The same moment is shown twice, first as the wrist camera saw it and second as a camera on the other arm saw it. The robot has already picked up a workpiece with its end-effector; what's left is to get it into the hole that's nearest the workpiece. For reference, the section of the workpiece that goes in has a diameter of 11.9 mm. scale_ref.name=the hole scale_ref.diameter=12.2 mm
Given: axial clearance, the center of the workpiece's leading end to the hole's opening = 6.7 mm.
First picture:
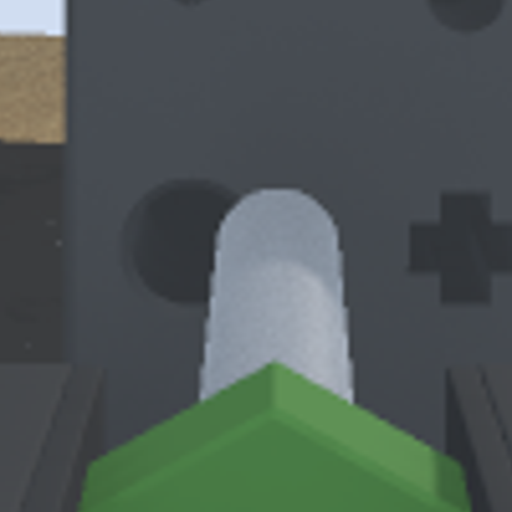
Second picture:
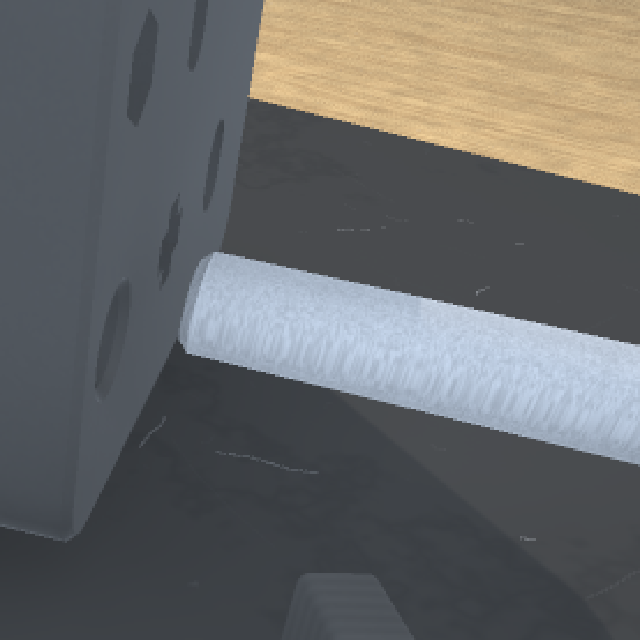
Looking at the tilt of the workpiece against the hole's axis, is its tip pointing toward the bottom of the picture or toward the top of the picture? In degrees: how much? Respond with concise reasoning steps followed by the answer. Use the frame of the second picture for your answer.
Tip at (190,300)
30 mm back along its center line: (458,363)
If it were straight, that would be at (464,347)
The difference has a component of 16.5 px toward the bottom of the picture
At about 9.39 px/mm, that's 16.5 / 9.39 = 1.8 mm
Its tail end leans asin(1.8 / 30) = 3° that way, so its tip points toward the top of the picture
=> Up, 3°
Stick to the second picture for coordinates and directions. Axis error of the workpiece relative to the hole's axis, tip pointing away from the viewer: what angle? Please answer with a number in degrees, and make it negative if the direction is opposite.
-2
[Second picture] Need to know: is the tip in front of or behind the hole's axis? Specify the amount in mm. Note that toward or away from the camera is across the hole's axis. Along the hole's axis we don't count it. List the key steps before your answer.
The second picture: tip at (190,300), hole at (113,340)
The first picture: tip at (277,244), hole at (190,248)
Let g be the gap along the axis, d the offset away from the second picture's camera, and s the offset downward in the second picture
s ≈ -6.0 mm
In the second picture it looks 7.8 mm out along the axis: 0.98 g + 0.18 d = 7.8
In the first picture it looks 8.4 mm across the axis (right is positive): 0.95 d - 0.31 s = 8.4
Solving: g = 6.7 mm, d = 6.9 mm
=> Behind, 6.9 mm
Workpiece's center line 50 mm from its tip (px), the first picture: (276,453)
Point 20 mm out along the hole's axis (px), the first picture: (180,301)
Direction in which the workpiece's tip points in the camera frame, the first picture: [0.00, -0.08, 1.00]
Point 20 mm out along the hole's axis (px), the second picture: (291,373)
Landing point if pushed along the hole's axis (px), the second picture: (134,290)
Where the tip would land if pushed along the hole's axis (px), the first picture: (277,228)
